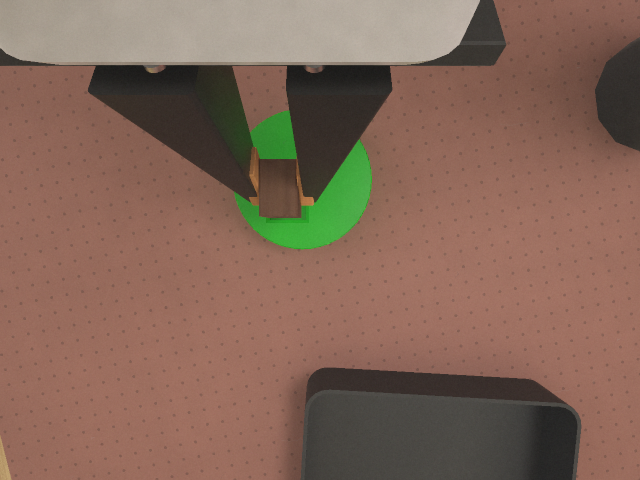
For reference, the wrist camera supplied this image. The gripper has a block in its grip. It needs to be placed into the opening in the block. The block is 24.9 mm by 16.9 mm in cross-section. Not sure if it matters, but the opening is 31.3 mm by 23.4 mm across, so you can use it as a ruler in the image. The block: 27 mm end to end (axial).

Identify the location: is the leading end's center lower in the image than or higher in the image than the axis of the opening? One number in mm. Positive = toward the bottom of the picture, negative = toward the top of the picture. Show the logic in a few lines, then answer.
Leading end at (285, 194), opening at (287, 194)
Gap along the axis ≈ 32.2 mm
Pushed straight in, it lands at (291, 199)
Its miss has a component of 4.8 px toward the bottom of the picture
Scale that way ≈ 1.59 px/mm
Offset = 4.8 / 1.59 = 3.0 mm
Answer: 3.0
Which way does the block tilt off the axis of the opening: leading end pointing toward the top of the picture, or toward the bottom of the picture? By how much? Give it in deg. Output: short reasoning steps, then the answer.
Leading end at (285, 194)
20 mm back along its center line: (280, 189)
If it were straight, that would be at (280, 189)
The difference has a component of 0.0 px toward the bottom of the picture
At about 2.21 px/mm, that's 0.0 / 2.21 = 0.0 mm
Its back end leans asin(0.0 / 20) = 0° that way
Answer: 0 deg
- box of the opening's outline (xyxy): [268, 169, 306, 219]
